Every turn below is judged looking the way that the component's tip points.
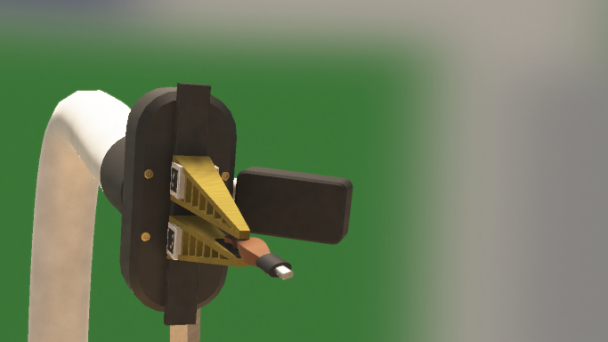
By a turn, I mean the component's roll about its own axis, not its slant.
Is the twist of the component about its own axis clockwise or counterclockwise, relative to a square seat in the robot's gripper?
Clockwise
